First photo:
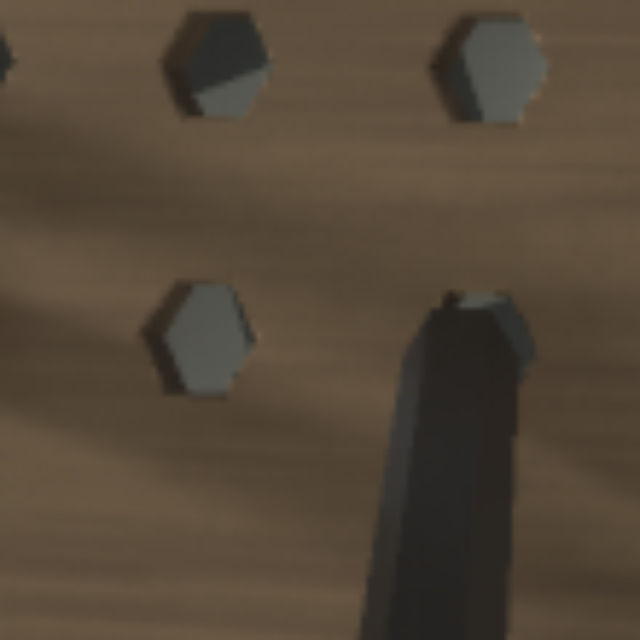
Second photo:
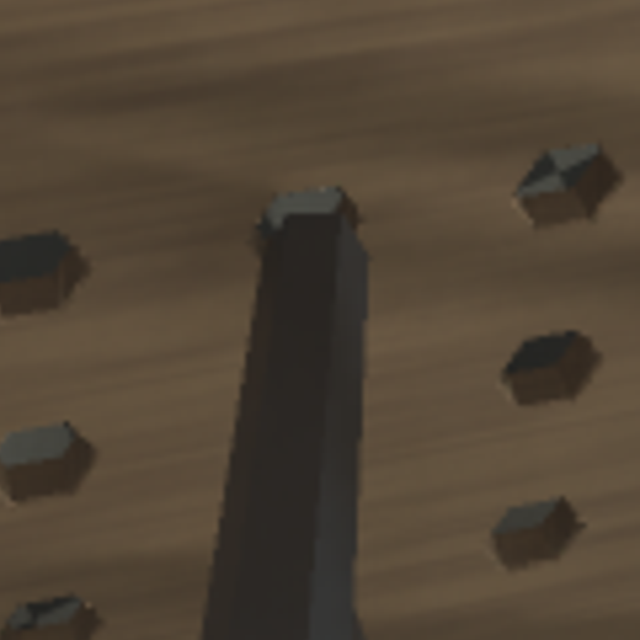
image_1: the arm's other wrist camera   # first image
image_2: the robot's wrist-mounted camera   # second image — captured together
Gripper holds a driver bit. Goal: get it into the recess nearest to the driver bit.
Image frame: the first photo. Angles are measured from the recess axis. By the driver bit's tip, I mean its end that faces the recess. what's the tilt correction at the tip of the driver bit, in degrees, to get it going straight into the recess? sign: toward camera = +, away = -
+17°
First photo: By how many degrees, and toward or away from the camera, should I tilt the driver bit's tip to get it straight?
17 degrees, toward the camera.
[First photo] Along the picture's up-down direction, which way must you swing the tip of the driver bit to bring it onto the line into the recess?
Downward
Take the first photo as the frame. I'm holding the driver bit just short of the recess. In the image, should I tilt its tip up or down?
Down
